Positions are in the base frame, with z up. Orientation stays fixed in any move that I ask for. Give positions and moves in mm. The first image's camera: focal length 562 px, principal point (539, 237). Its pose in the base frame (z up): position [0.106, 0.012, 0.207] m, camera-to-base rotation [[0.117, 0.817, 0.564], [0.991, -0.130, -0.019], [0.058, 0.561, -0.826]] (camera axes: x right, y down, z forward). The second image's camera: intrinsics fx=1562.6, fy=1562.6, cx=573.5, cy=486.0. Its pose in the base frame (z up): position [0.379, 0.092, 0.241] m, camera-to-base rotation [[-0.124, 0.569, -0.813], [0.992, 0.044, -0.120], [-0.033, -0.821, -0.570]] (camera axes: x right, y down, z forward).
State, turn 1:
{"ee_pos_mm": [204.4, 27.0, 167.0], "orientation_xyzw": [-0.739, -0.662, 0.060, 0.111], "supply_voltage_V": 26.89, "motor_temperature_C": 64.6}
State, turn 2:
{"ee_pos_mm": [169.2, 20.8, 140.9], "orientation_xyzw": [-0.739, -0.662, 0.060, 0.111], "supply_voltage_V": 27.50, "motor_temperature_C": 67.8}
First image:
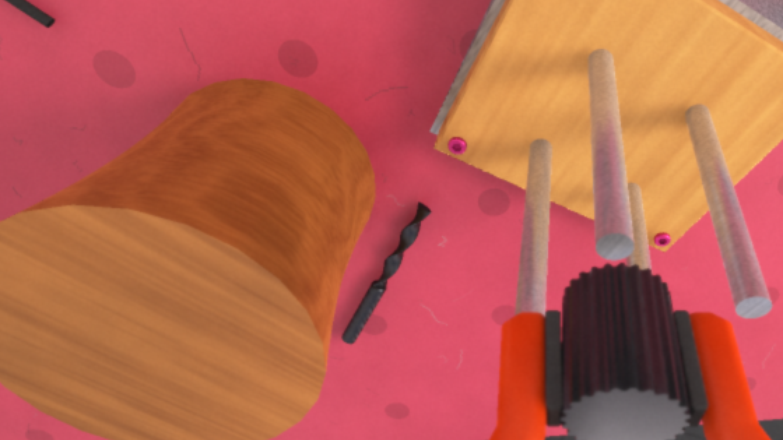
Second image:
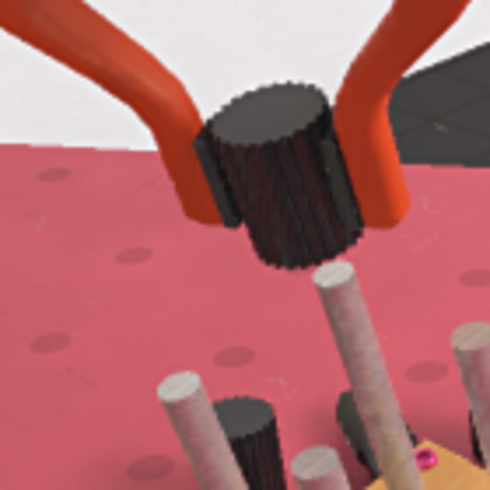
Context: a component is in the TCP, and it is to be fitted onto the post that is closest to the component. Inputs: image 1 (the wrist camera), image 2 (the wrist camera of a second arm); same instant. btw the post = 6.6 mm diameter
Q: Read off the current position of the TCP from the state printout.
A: [169.2, 20.8, 140.9]
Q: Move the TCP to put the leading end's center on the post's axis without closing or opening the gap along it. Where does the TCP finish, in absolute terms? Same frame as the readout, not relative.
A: [166.5, 21.2, 141.4]
